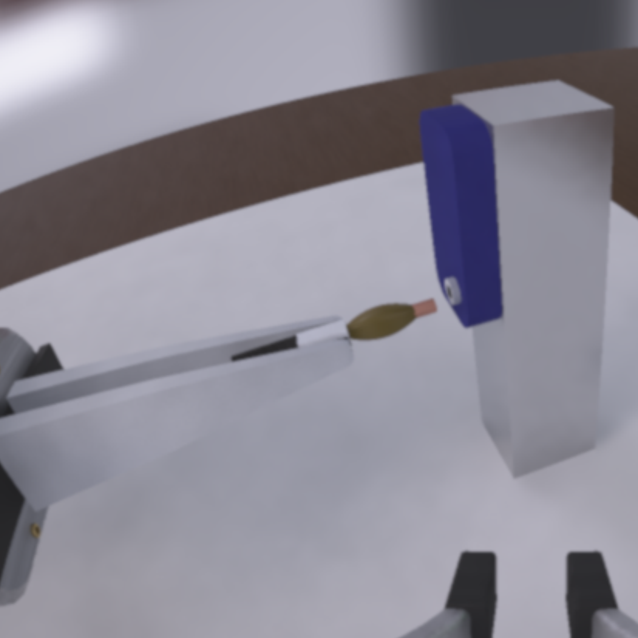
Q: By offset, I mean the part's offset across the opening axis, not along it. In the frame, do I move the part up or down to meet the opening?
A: up

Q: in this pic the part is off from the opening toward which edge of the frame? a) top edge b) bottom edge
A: b

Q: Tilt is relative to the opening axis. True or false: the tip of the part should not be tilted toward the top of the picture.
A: True
